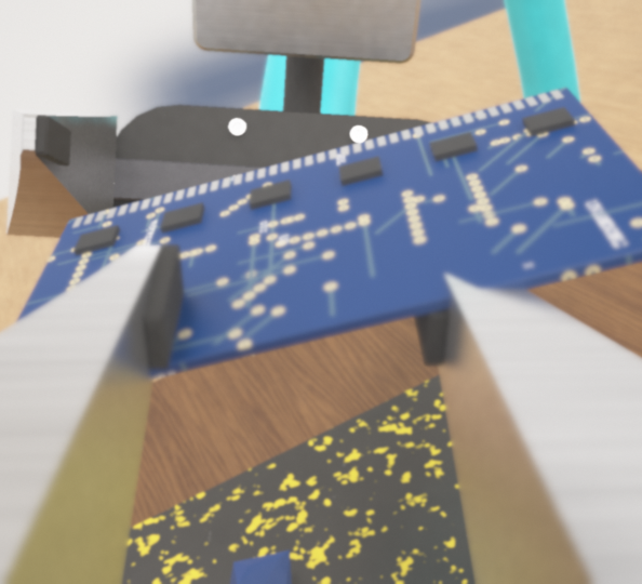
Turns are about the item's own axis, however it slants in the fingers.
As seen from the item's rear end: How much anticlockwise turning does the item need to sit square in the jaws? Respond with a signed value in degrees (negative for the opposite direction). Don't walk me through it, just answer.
-16
